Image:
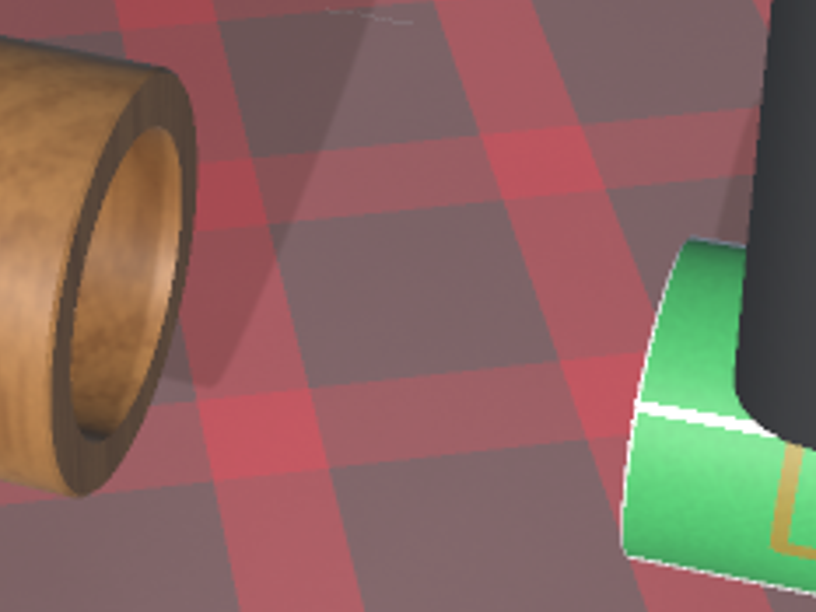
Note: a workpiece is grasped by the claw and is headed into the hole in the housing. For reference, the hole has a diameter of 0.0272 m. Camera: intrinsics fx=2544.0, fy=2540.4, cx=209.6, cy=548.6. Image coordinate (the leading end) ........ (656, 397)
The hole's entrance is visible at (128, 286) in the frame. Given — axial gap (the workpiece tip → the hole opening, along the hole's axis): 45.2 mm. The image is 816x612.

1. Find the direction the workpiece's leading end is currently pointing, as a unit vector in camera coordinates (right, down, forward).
[-0.94, -0.20, 0.28]

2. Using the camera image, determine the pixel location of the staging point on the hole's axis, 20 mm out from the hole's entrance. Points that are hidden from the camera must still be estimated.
(356, 335)

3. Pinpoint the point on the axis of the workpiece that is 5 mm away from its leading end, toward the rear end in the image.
(719, 408)

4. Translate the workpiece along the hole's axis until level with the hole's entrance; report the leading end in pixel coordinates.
(122, 281)

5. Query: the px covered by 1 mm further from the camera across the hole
3.3

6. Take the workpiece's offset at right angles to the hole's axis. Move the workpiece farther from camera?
Yes

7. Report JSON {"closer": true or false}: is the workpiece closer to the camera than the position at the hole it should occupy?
{"closer": true}

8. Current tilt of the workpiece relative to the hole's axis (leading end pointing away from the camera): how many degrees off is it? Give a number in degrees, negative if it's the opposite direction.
+3

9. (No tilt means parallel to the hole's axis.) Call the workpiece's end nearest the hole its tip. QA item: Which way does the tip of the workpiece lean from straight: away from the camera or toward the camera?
The tip leans 3° away from the camera.

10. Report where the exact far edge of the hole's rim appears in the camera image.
(169, 295)

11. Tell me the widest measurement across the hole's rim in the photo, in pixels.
322 px

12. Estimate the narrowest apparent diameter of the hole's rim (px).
89 px

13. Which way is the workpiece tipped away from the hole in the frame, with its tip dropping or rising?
dropping

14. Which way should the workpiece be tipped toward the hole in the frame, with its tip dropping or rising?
rising

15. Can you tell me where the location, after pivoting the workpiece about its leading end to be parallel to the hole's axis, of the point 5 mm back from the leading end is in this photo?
(719, 410)
